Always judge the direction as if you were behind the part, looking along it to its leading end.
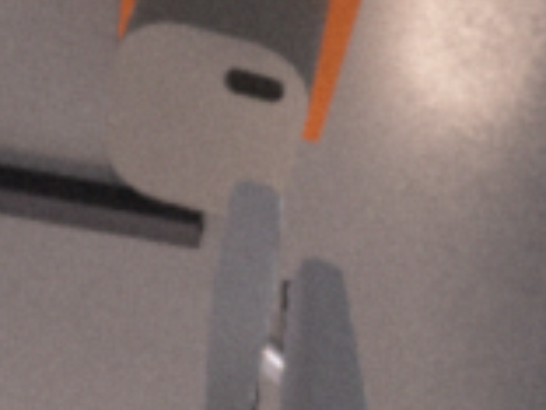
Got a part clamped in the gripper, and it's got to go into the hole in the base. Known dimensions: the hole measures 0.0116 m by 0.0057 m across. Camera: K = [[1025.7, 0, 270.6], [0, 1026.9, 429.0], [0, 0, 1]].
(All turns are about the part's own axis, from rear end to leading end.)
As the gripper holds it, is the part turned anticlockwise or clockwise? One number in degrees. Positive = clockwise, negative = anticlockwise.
-12
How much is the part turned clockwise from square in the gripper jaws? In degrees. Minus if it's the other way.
-12
